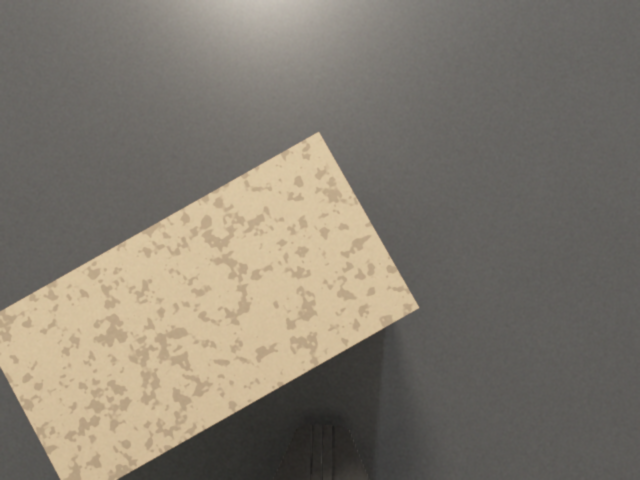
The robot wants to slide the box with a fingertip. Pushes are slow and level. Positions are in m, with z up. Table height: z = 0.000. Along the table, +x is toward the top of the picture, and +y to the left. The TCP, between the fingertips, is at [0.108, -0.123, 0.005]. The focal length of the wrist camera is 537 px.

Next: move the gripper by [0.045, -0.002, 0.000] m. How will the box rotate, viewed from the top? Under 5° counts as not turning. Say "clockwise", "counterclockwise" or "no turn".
counterclockwise

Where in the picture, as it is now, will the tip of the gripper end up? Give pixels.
[331, 251]
